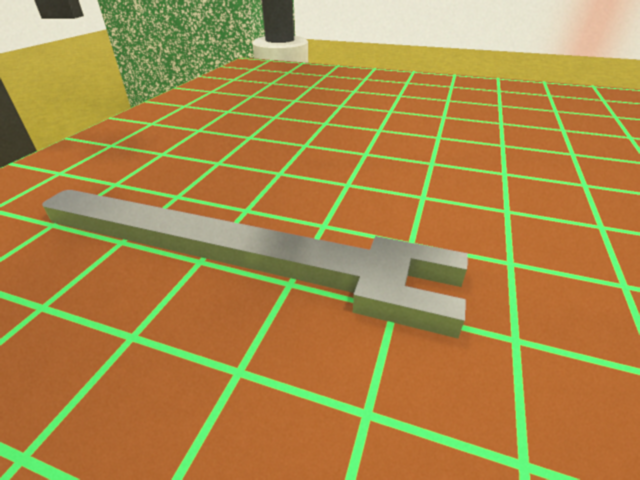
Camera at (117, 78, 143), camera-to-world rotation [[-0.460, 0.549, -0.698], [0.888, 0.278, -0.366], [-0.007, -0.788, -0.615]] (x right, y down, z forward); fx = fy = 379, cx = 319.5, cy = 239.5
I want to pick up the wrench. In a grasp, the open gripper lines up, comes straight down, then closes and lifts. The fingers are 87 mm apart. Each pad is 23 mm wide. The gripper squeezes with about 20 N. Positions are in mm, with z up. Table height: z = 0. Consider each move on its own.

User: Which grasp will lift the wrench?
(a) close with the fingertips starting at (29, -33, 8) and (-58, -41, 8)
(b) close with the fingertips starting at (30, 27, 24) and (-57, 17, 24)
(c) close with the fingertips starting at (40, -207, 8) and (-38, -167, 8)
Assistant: (a)

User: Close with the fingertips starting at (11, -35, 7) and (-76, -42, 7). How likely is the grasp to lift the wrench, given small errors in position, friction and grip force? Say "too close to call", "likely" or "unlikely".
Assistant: likely

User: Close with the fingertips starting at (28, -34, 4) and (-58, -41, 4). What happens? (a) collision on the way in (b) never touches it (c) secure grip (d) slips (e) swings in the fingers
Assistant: c
